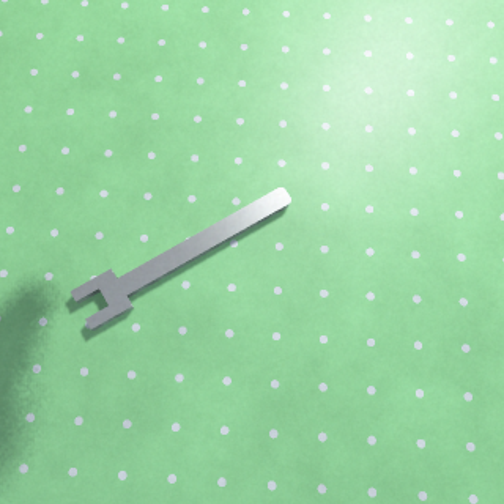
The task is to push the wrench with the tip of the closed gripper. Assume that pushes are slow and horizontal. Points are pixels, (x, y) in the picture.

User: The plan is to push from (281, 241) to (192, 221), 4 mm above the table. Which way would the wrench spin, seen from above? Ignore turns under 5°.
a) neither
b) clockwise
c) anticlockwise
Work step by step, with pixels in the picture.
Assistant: In the picture, it goes mostly left.
The center of mass is at (177, 257).
The push's line passes above the center of mass.
Pushing left, above the center of mass, turns it counterclockwise.
Answer: c
